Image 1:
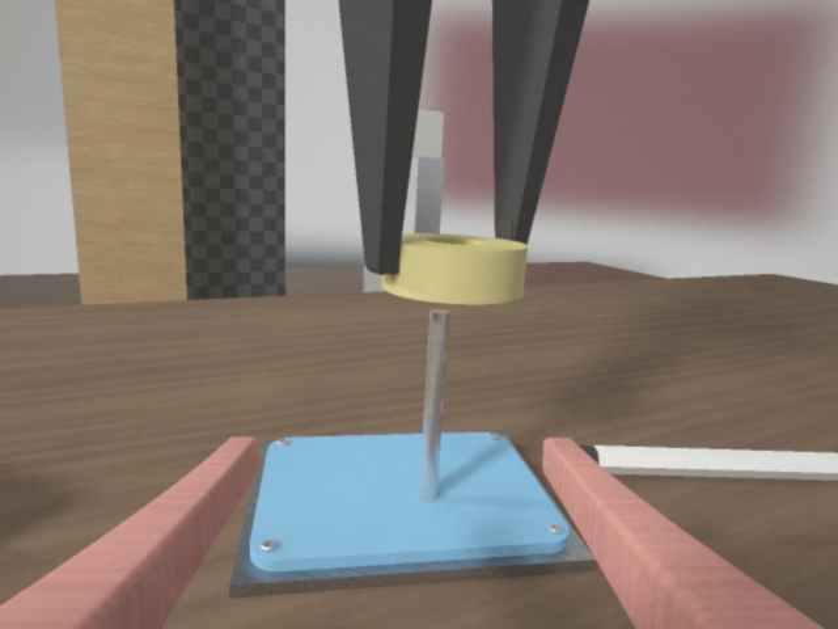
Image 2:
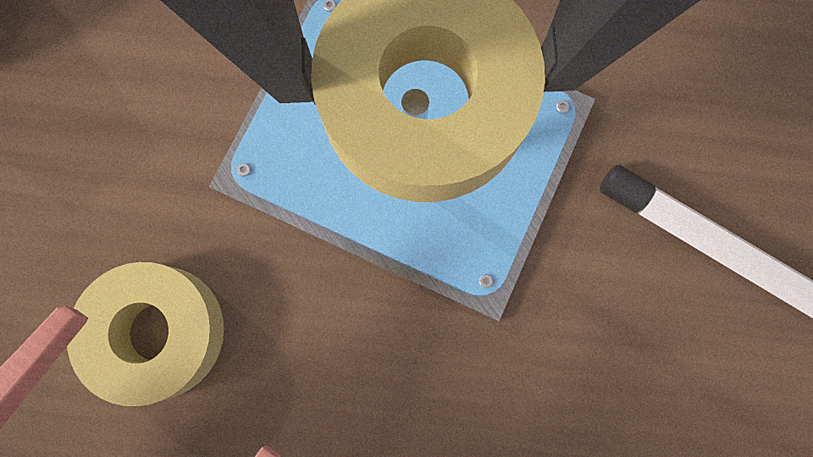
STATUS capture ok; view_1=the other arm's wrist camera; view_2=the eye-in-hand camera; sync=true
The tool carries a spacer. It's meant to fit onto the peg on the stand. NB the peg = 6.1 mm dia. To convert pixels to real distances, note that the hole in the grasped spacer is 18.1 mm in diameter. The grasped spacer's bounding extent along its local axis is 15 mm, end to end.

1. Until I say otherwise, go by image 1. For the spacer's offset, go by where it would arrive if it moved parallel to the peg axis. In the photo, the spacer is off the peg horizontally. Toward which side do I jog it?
The left side
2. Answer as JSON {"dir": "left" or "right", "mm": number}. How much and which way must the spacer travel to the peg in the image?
{"dir": "left", "mm": 3.2}
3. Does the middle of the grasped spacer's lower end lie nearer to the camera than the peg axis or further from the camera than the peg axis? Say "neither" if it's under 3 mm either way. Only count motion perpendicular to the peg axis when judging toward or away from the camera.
neither
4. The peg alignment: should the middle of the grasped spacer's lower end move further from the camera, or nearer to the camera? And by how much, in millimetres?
1.0 mm further
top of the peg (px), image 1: (439, 311)
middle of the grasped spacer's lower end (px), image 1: (451, 289)
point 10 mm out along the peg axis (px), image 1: (442, 279)
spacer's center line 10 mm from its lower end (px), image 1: (454, 256)
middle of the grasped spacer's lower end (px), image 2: (425, 101)
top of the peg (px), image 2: (415, 101)
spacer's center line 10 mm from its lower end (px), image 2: (427, 82)
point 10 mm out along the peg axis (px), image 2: (416, 83)
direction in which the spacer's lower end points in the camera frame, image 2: [-0.01, 0.16, 0.99]
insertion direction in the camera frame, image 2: [-0.01, 0.16, 0.99]
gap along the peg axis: 7.2 mm
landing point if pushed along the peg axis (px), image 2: (423, 113)
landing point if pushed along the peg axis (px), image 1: (450, 312)
